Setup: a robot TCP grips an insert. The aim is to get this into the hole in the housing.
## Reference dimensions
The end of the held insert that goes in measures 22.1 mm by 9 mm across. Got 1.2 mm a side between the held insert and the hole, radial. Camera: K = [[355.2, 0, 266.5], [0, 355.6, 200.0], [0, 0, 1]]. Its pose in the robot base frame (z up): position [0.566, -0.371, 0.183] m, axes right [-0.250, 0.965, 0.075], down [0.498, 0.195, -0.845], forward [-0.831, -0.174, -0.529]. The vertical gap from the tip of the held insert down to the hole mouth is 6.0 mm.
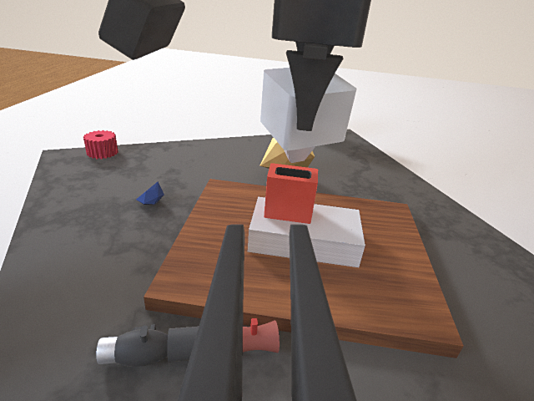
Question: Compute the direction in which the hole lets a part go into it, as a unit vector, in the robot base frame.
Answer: [0.00, 0.00, -1.00]

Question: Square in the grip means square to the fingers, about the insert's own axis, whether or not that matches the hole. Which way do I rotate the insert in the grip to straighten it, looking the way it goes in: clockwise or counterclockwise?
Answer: clockwise

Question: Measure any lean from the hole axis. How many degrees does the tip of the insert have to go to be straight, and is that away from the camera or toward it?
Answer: 8°, toward the camera

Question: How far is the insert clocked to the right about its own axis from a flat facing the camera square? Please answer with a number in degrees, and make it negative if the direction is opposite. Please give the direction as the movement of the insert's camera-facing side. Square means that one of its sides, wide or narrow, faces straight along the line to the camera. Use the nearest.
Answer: 32

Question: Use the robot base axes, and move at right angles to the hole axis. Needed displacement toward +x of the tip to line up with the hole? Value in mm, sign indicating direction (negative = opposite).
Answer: 8.6

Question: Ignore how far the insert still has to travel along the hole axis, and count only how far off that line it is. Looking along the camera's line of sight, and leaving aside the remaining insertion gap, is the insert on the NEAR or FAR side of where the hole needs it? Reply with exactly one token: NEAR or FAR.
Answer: FAR

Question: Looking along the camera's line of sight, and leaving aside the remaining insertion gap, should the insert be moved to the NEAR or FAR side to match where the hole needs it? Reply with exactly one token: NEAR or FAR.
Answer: NEAR

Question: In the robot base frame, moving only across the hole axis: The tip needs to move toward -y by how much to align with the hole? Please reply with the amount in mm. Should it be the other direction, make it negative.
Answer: 0.0

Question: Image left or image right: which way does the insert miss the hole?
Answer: Image right

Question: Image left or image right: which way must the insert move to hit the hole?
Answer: Image left

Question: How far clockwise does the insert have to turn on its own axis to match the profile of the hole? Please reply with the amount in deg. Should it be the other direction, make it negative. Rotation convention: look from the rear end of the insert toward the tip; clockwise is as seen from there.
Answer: 31

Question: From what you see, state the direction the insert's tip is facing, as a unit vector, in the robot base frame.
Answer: [-0.13, -0.03, -0.99]

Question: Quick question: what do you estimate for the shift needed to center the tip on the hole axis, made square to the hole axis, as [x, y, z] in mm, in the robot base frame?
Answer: [8.6, 0.0, 0.0]

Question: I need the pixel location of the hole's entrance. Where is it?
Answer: [293, 172]

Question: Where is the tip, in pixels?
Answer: [296, 160]

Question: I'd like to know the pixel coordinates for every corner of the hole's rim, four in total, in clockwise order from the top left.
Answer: [277, 167], [310, 171], [310, 178], [275, 174]

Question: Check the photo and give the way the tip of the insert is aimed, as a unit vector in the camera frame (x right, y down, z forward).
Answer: [-0.08, 0.77, 0.64]

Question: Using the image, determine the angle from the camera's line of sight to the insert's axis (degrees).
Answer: 57 degrees

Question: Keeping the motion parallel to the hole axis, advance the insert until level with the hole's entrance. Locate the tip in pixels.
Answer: [295, 167]
